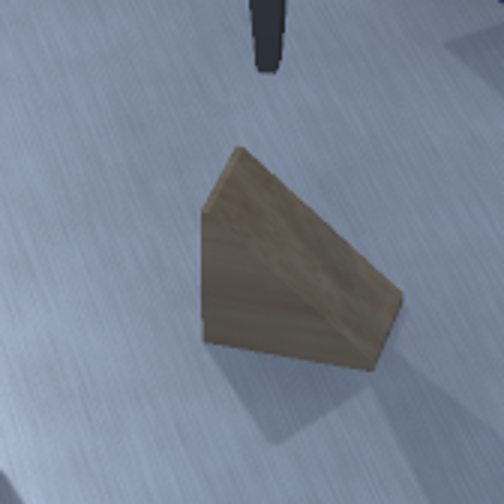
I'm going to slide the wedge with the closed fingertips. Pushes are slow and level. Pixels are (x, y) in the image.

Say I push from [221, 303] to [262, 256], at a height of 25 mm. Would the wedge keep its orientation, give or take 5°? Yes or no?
Yes
